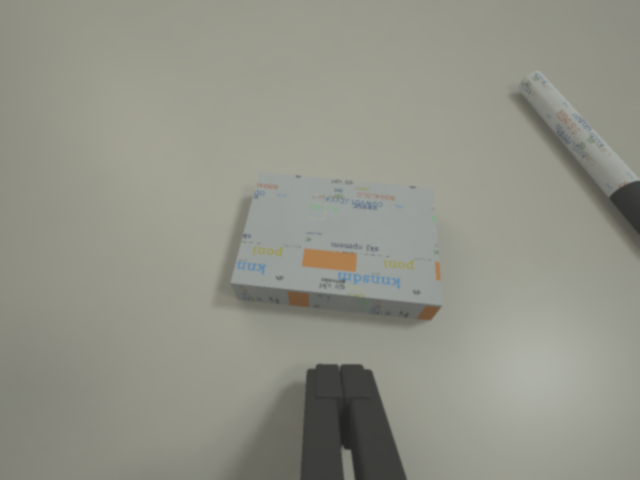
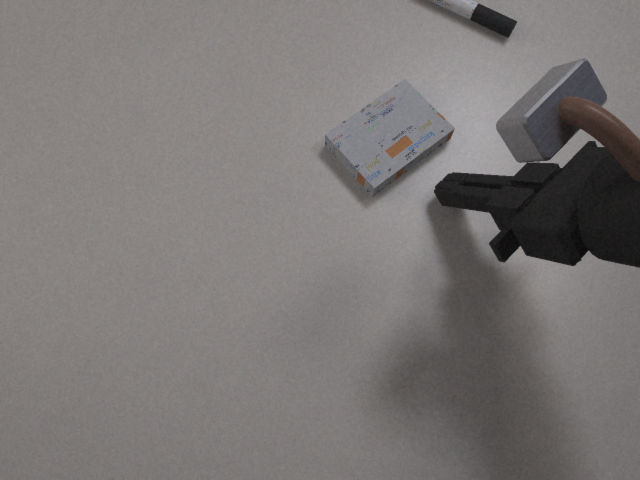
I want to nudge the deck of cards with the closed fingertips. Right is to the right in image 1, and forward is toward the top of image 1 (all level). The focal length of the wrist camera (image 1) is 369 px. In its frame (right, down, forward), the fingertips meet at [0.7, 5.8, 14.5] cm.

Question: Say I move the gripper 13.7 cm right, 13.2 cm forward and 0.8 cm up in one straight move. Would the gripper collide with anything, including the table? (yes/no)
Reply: yes
